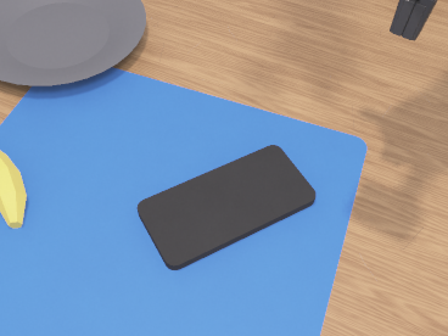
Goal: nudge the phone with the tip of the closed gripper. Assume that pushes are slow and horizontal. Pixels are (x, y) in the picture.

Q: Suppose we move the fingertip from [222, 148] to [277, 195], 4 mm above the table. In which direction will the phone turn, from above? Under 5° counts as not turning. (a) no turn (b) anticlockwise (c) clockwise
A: c
